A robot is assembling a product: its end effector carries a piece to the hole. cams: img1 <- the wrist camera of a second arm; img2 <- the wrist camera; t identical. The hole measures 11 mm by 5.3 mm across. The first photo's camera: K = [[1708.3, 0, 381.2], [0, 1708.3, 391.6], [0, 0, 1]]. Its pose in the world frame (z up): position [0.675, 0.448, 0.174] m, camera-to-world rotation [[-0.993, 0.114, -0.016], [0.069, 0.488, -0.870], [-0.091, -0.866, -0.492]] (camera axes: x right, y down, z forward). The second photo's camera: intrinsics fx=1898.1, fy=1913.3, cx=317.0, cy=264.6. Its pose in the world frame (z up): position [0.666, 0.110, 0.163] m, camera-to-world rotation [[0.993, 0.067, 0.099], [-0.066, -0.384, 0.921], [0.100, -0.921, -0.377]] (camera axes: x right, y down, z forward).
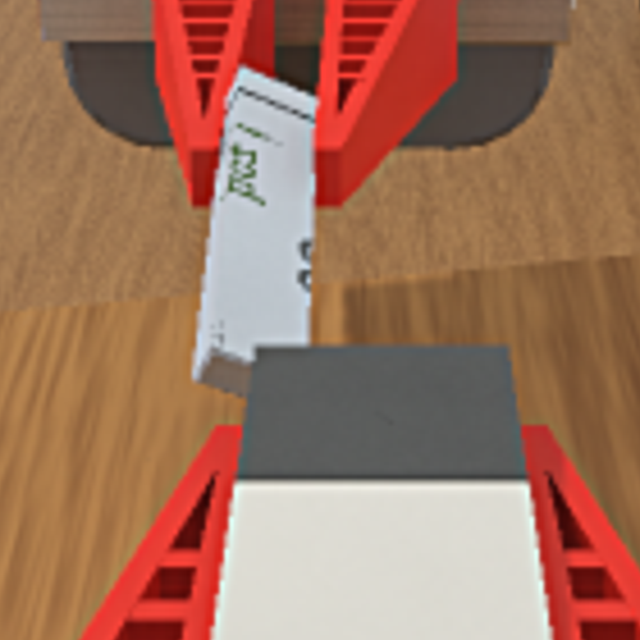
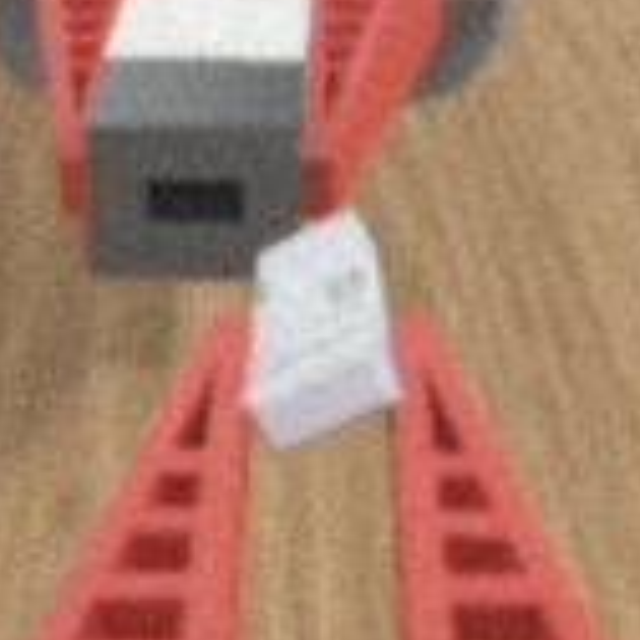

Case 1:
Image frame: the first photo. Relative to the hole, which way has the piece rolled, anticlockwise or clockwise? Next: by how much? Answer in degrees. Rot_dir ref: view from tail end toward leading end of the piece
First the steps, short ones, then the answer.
Across its leading end, its midline runs from [205, 367] to [291, 399]
Matched to the hole, that would run from [201, 383] to [296, 383]
So it's rolled about 26° anticlockwise
=> anticlockwise, 26°
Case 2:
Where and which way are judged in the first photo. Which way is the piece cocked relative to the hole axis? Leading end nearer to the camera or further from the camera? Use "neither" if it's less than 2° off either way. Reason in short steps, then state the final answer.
Leading end at [248, 383]
50 mm back along its center line: [269, 127]
If it were straight, that would be at [275, 201]
The difference has a component of 77.1 px nearer to the camera
At about 7.44 px/mm, that's 77.1 / 7.44 = 10.4 mm
Its tail end leans asin(10.4 / 50) = 12° that way, so its leading end points further from the camera
=> further
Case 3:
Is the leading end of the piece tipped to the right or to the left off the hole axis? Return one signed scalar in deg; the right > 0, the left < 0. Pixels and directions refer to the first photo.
1
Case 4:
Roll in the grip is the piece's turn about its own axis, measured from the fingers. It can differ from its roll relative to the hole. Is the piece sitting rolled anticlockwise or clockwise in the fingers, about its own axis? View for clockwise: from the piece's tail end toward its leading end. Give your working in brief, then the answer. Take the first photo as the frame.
Across its leading end, its midline runs from [205, 367] to [291, 399]
Square in the fingers, that would run from [201, 383] to [296, 383]
So it's rolled about 26° anticlockwise
=> anticlockwise
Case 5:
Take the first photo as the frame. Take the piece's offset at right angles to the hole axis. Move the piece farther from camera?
No
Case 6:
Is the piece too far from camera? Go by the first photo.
Yes
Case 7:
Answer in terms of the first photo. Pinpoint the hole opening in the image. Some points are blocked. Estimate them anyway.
[381, 430]
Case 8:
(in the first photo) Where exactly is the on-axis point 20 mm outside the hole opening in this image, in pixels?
[381, 338]
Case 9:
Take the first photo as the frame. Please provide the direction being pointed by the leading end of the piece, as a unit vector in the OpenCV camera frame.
[0.01, 0.64, -0.76]
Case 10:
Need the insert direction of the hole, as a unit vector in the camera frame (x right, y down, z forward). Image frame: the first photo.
[0.00, 0.47, -0.88]
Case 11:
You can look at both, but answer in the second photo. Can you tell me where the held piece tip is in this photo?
[317, 251]
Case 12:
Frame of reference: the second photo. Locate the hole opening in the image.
[193, 204]
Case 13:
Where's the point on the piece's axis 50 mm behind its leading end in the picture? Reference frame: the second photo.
[320, 377]
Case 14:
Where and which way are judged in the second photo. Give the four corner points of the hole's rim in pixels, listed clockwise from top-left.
[143, 181], [243, 182], [243, 227], [144, 226]
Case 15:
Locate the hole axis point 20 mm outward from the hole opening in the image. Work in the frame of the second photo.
[181, 279]
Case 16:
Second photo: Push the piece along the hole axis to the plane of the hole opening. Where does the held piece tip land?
[317, 211]
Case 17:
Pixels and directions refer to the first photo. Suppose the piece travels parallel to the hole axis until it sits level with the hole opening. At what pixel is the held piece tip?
[241, 437]
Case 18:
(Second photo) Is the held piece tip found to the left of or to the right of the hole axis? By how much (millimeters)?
right, 13.6 mm
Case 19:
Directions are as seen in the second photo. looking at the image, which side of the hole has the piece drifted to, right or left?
right
